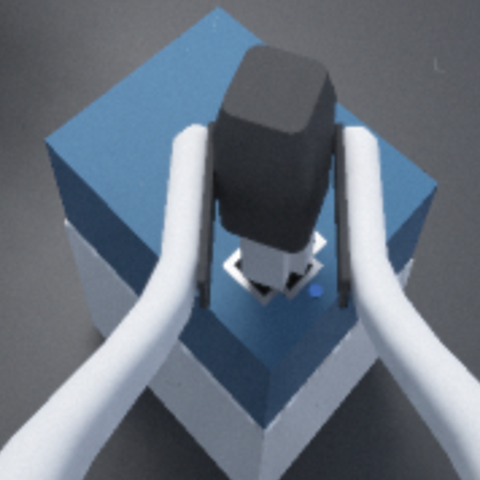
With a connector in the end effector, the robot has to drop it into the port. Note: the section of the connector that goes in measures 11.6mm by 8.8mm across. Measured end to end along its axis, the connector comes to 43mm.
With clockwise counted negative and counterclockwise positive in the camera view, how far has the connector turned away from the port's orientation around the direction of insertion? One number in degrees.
+23°
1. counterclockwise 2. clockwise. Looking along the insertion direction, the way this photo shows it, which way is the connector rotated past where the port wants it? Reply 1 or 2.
1
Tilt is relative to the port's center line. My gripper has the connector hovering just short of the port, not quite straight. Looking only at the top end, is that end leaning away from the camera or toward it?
Away from the camera.
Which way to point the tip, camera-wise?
Away from the camera.
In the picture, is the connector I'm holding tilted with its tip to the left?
No
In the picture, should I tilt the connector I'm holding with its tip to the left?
Yes
